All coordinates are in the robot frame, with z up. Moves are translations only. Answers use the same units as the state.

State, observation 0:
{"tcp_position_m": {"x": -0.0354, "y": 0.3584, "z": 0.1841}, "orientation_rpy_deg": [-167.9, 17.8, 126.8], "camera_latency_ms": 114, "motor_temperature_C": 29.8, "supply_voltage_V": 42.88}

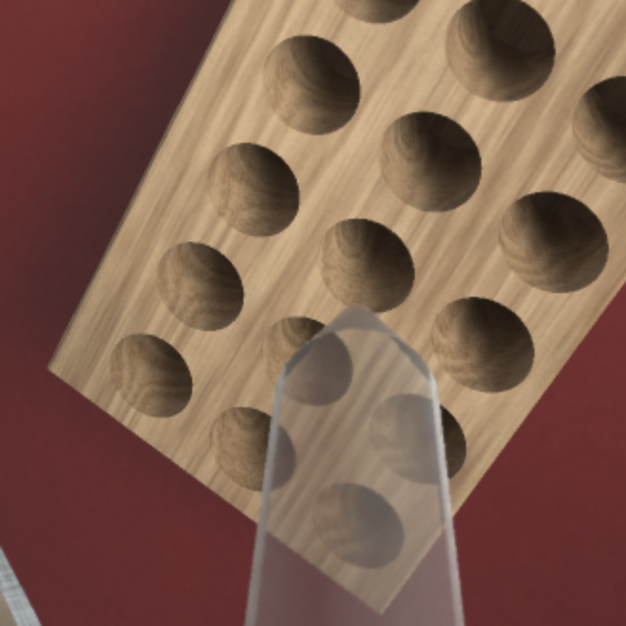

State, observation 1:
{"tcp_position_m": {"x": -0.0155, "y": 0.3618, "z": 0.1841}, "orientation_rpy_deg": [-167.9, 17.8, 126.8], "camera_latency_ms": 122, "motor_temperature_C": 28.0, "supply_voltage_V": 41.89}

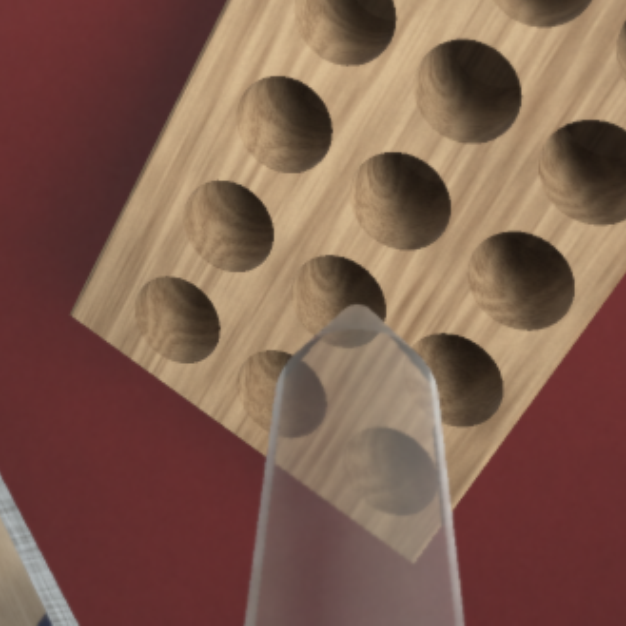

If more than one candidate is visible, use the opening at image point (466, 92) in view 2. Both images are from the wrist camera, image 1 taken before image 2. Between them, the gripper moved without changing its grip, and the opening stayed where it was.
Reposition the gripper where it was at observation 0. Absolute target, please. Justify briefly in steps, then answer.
Now at {"x": -0.0155, "y": 0.3618, "z": 0.1841}
Move by {"x": -0.0199, "y": -0.0034, "z": 0.0000}
x: -0.0155 - 0.0199 = -0.0354
y: 0.3618 - 0.0034 = 0.3584
z: 0.1841 + 0.0000 = 0.1841
=> {"x": -0.0354, "y": 0.3584, "z": 0.1841}
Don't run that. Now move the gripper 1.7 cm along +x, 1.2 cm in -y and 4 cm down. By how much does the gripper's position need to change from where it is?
{"x": 0.0170, "y": -0.0120, "z": -0.0400}
